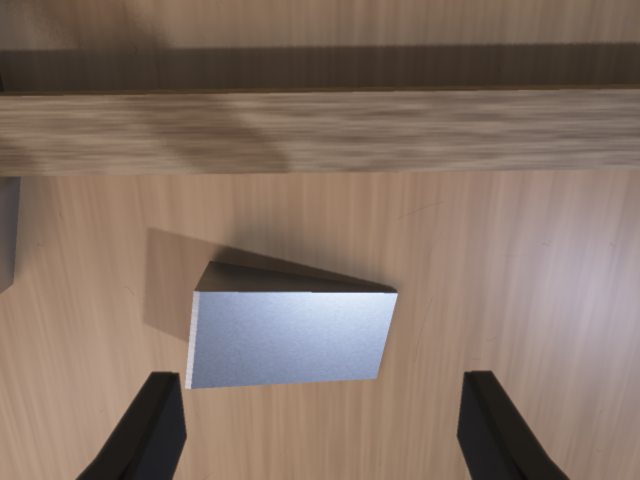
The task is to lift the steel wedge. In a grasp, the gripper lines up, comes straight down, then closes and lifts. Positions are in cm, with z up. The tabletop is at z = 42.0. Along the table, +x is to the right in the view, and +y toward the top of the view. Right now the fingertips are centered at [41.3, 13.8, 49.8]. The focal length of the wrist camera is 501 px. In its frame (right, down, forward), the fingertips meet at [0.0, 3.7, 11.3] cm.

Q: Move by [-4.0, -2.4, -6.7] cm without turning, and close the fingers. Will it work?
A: No

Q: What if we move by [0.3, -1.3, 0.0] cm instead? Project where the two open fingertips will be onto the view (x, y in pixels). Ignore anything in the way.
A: [203, 448] and [468, 448]
